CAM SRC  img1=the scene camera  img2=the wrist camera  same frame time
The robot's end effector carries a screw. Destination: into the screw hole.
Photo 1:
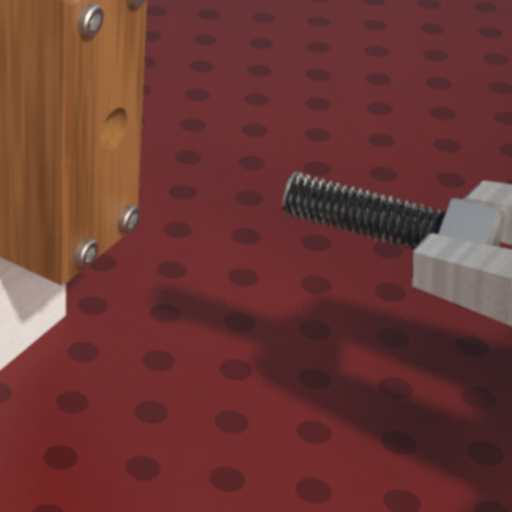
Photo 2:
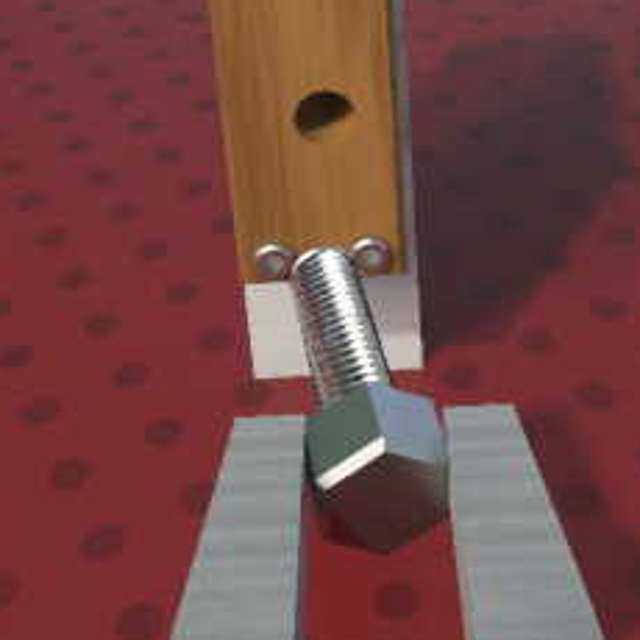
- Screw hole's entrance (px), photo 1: (113,130)
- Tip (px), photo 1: (288,192)
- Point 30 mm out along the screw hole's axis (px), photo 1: (255,184)
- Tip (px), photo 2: (322,273)
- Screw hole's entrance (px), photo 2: (325,118)
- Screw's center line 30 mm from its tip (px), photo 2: (376,468)
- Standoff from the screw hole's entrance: 0.0366 m
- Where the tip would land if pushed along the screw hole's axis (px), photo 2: (324,112)
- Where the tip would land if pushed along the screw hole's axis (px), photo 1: (113,125)
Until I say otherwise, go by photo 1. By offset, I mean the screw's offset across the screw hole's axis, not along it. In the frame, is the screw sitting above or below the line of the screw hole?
Above
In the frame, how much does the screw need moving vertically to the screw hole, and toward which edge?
0.8 mm, toward the bottom edge
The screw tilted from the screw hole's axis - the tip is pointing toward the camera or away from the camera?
Toward
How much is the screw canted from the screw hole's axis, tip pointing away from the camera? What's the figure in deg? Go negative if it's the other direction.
-8
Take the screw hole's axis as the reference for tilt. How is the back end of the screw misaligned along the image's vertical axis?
Tilted up
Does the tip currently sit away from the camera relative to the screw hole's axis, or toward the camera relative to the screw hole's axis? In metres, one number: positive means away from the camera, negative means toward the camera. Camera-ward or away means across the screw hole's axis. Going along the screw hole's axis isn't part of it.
-0.0006
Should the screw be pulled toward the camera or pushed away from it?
pushed
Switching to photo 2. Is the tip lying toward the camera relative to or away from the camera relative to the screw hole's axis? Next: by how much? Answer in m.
Toward, 0.0010 m
